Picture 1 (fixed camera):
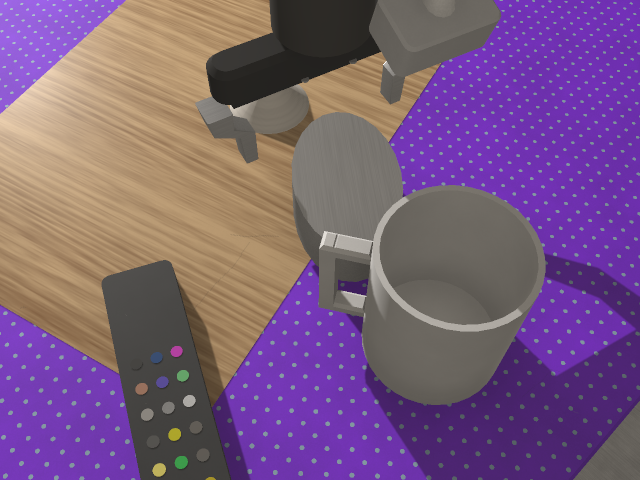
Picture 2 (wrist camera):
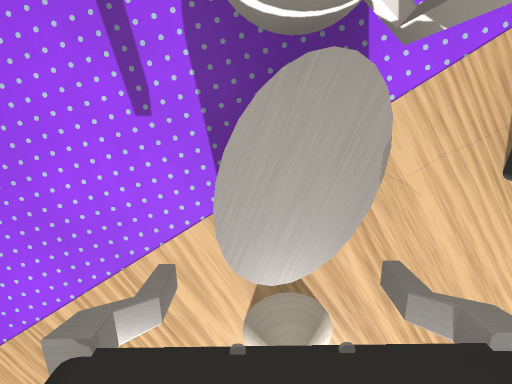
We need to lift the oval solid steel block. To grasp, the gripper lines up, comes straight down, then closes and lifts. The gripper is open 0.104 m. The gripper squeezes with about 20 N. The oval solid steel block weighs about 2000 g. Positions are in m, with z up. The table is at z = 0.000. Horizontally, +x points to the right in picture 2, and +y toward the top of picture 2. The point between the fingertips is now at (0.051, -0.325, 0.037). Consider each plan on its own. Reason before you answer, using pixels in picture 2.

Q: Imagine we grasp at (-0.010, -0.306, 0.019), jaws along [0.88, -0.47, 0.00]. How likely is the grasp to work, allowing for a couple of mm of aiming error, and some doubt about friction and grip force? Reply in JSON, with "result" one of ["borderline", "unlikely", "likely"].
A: Open fingertips: (73, 183) and (250, 265)
Their height above the table: 0.019 m
Way in: a finger hits the oval solid steel block at (270, 283).
Answer: {"result": "unlikely"}

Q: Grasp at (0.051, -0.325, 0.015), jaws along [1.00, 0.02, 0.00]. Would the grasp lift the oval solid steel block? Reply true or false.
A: Open fingertips: (186, 255) and (365, 252)
Their height above the table: 0.015 m
Way in: clear.
The fingers overlap it by 0.025 m from their tips.
They meet a corner or a slope.
That's too steep for friction to hold.
Answer: false
